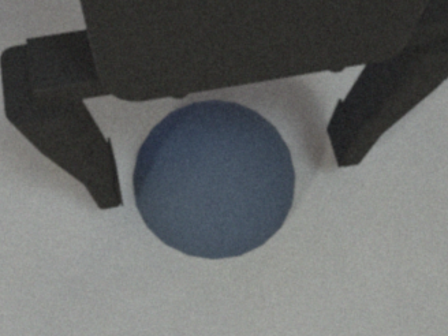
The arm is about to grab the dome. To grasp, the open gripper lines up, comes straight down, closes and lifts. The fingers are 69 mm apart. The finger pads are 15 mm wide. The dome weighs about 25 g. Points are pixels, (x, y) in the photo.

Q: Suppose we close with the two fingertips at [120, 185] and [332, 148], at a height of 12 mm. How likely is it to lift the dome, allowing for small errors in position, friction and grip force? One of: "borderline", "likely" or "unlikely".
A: borderline
